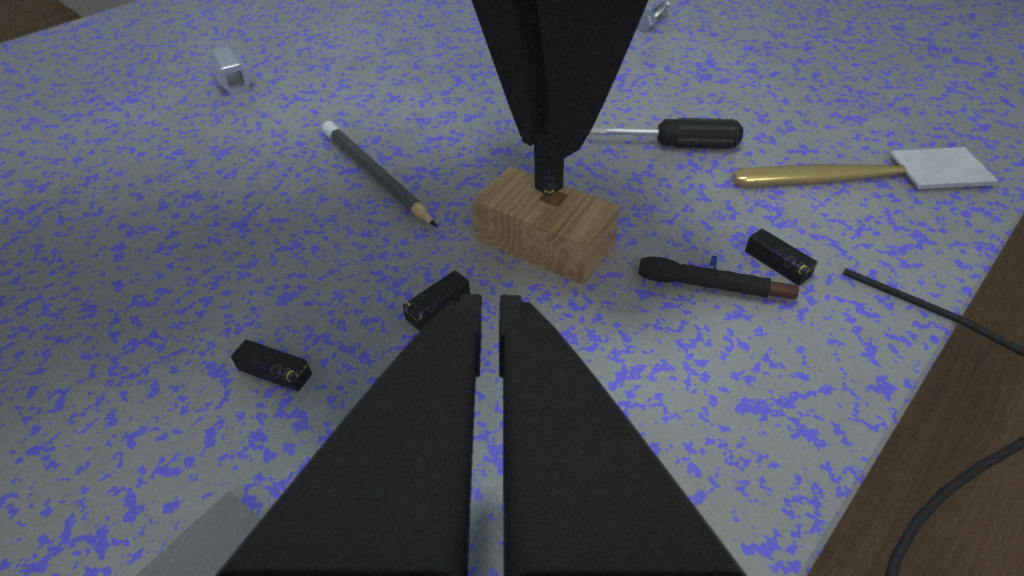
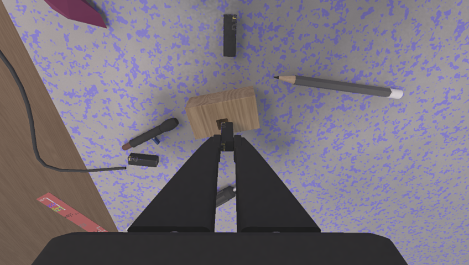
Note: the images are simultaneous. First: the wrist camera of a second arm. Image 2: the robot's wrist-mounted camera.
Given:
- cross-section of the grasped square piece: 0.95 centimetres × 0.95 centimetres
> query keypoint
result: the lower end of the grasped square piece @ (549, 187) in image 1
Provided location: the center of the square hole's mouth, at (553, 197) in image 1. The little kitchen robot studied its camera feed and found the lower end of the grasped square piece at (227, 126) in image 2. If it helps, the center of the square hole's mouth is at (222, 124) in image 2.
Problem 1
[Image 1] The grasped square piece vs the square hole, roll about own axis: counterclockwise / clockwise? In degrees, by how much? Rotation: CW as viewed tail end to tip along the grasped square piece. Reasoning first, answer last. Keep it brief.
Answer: Across its tip, its midline runs from (541, 183) to (557, 192)
Matched to the square hole, that would run from (539, 184) to (558, 191)
So it's rolled about 13° clockwise
=> Clockwise, 13°
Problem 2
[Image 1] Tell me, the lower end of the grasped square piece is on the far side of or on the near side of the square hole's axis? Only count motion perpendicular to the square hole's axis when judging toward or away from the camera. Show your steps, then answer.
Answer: Image 1: tip at (549, 187), square hole at (553, 197)
Image 2: tip at (227, 126), square hole at (222, 124)
Let g be the gap along the axis, d the offset away from image 1's camera, and s the offset to the right in image 1
s ≈ -2.2 mm
In image 1 it looks 4.2 mm out along the axis: 0.79 g + 0.61 d = 4.2
In image 2 it looks 3.6 mm across the axis (right is positive): 0.71 d - 0.7 s = 3.6
Solving: g = 3.1 mm, d = 2.9 mm
=> Far side
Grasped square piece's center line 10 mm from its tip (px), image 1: (549, 169)
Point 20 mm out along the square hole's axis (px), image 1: (554, 159)
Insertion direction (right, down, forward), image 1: [0.03, 0.70, 0.72]
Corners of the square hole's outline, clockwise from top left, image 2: (215, 120), (227, 118), (229, 128), (218, 130)
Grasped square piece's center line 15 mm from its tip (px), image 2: (227, 136)
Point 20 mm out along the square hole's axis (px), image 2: (222, 137)
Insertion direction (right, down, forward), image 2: [-0.02, -0.53, 0.85]
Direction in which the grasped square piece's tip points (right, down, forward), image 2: [-0.04, -0.52, 0.85]
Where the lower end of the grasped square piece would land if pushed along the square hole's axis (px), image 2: (227, 124)
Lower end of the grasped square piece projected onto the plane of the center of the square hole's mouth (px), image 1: (549, 193)
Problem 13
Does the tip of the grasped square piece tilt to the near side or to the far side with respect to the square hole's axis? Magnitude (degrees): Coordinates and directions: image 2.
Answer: 0°
